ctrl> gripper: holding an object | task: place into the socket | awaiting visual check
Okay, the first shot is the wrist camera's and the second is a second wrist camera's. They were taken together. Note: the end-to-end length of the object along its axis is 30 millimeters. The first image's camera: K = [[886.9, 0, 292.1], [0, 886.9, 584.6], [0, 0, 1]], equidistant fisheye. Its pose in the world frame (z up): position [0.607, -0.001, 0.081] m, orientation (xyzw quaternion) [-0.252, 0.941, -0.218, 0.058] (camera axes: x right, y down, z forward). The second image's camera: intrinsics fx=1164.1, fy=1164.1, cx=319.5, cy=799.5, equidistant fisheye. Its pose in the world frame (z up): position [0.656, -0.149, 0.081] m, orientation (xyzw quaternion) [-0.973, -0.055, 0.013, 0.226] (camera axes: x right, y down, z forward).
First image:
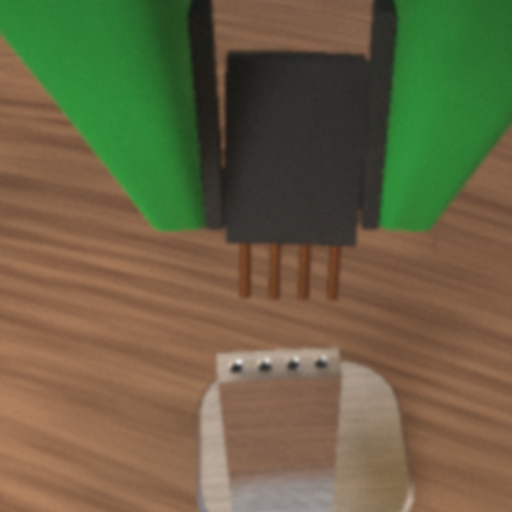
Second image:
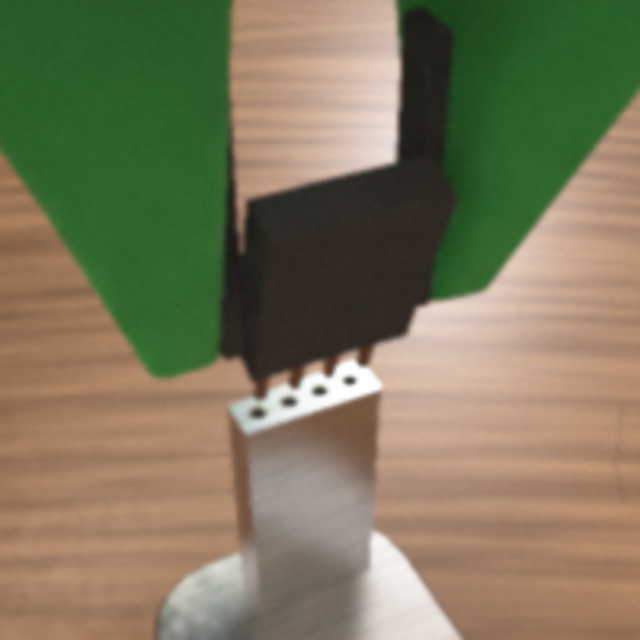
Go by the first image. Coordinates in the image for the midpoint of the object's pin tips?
(288, 297)
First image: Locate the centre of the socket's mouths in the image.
(278, 364)
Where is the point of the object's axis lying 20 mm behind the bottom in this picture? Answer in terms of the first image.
(294, 139)
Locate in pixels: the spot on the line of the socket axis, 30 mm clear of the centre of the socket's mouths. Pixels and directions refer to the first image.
(275, 171)
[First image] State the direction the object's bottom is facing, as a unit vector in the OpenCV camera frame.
[-0.03, 0.72, 0.69]
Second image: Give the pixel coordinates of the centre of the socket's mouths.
(304, 395)
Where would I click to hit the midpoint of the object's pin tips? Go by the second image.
(311, 379)
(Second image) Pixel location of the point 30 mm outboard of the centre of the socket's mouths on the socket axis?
(301, 150)
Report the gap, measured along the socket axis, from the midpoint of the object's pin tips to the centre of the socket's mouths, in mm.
7.0 mm
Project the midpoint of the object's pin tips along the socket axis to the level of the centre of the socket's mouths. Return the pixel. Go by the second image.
(312, 429)
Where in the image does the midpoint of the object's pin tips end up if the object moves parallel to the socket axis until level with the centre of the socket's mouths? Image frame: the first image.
(288, 336)
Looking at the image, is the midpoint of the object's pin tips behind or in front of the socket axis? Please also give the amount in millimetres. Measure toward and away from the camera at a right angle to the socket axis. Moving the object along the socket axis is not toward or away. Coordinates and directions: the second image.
in front, 4.9 mm
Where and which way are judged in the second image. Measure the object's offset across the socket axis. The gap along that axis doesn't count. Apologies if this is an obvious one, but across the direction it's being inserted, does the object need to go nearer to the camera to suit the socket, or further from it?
further
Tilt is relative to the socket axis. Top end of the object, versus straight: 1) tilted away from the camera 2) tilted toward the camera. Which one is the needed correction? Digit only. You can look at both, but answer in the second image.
1
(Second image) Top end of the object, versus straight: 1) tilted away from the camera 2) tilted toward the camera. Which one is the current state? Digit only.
2
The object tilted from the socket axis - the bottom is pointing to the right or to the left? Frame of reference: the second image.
left
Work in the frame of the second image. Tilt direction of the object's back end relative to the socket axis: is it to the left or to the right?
right
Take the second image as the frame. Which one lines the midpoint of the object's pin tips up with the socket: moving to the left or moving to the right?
left
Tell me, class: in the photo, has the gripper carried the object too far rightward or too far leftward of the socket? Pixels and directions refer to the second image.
It has carried it too far rightward.
